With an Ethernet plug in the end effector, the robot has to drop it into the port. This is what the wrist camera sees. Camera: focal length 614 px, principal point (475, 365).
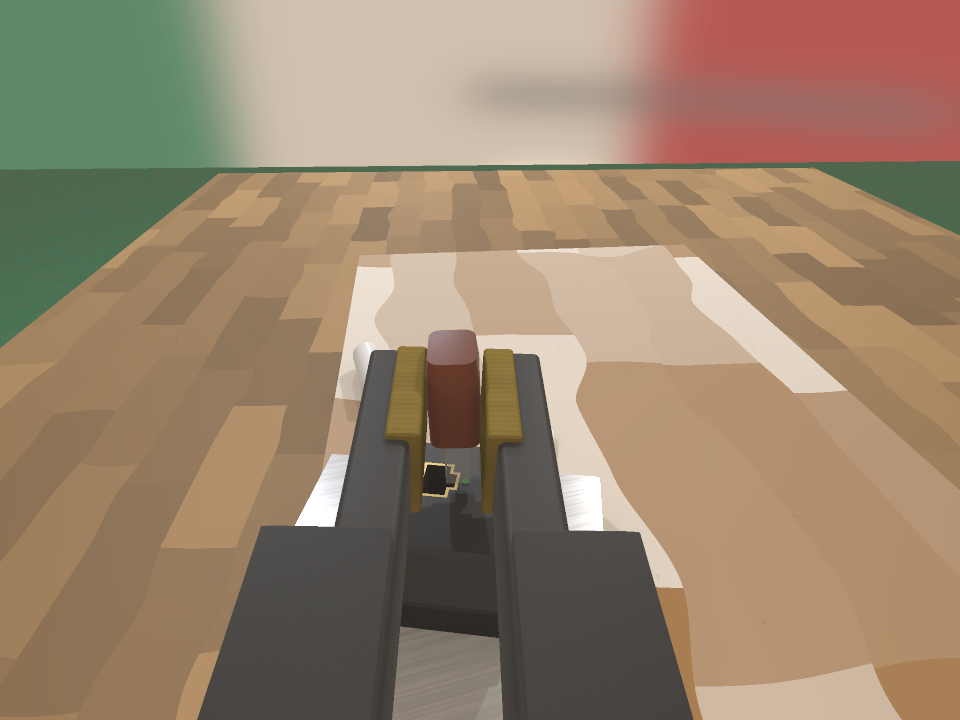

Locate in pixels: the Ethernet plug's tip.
(458, 469)

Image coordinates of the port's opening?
(435, 479)

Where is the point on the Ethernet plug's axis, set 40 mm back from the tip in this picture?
(451, 347)

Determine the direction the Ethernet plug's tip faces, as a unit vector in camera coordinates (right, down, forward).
[0.03, 0.84, 0.54]

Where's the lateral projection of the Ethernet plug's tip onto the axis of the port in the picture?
(435, 467)

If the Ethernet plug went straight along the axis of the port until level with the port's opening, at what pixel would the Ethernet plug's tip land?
(458, 481)

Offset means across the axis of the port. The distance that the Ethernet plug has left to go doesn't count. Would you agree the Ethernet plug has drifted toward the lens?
Yes

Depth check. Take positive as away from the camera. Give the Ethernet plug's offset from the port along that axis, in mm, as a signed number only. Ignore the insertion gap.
-1

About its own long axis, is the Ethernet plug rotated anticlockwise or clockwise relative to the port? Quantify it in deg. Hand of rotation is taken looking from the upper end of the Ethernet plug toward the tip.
Anticlockwise, 8 deg

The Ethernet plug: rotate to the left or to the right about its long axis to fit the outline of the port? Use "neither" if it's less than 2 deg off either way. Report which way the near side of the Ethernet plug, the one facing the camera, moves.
Left

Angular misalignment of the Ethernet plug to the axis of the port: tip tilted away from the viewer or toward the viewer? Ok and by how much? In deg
Away, 2 deg

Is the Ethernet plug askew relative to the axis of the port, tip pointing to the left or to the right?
Right

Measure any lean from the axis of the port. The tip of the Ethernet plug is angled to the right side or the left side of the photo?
It is angled to the right side.
